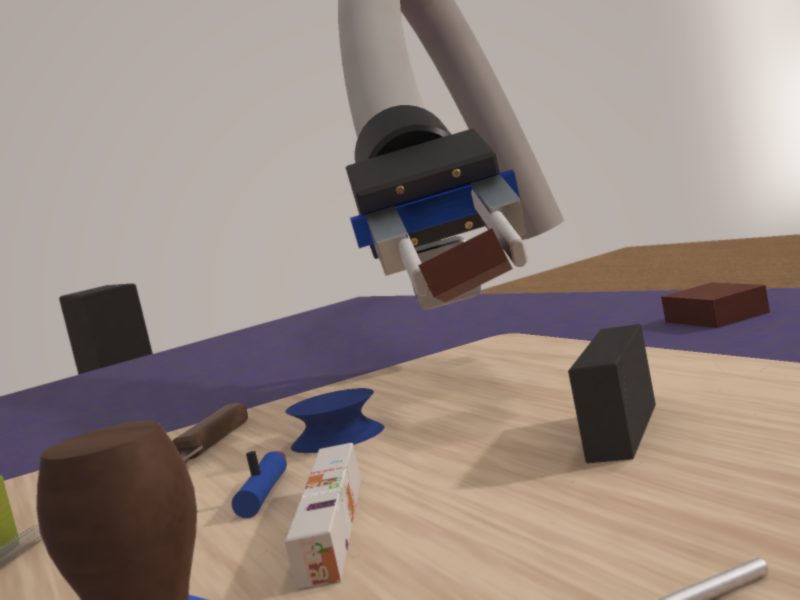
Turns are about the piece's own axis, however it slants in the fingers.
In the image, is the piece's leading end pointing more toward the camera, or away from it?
toward

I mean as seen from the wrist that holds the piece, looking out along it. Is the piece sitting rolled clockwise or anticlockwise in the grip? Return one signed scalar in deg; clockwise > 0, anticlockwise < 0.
+8.8

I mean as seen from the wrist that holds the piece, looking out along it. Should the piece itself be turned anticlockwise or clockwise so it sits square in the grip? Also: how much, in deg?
anticlockwise, 8.8°

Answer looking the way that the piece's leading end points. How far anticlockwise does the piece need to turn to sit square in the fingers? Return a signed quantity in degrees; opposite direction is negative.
+8.8

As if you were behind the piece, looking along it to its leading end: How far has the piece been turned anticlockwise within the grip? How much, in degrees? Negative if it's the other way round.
-8.8
